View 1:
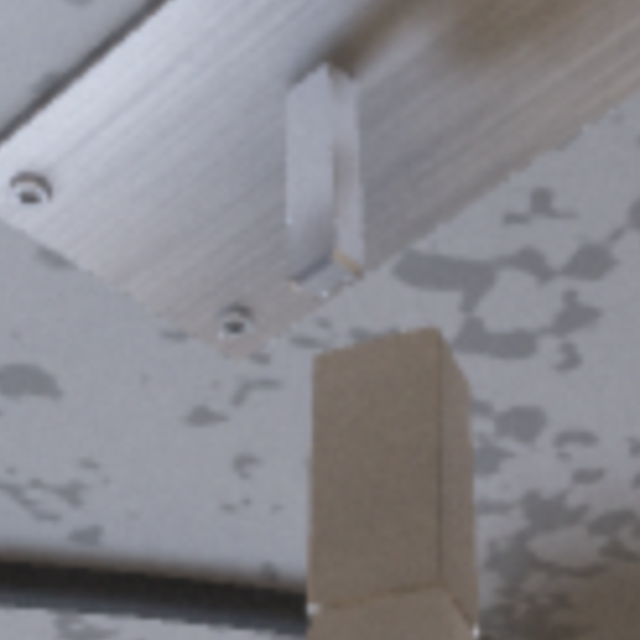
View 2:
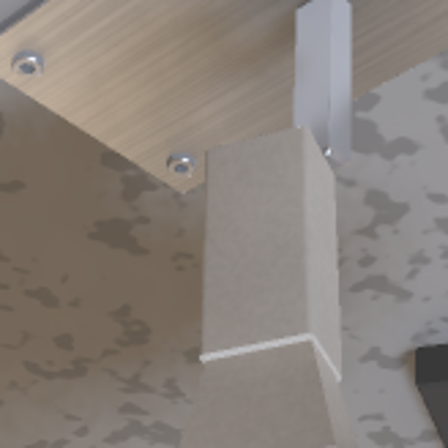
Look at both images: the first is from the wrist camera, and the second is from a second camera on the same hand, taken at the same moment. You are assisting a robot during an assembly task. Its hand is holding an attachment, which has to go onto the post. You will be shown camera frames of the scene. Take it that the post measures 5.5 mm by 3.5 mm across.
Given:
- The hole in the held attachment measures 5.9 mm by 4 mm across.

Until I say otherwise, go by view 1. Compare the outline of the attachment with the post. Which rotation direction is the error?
Clockwise

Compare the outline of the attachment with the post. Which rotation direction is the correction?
Counterclockwise

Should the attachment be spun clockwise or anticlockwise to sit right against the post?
anticlockwise

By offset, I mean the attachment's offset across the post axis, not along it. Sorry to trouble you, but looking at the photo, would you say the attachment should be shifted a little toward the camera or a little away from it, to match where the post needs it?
toward

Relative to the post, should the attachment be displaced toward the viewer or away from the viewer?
Toward the viewer

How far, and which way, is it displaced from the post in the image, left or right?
5 mm right

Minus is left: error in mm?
5 mm

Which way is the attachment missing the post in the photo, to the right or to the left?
It's missing it to the right.

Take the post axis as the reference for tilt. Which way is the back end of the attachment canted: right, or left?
It's canted left.
